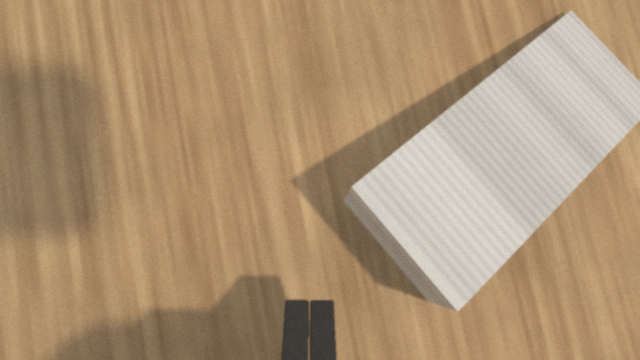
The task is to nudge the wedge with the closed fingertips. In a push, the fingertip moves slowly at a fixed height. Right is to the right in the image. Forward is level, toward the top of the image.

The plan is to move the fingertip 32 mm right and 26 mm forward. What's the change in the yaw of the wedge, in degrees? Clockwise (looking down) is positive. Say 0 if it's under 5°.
0
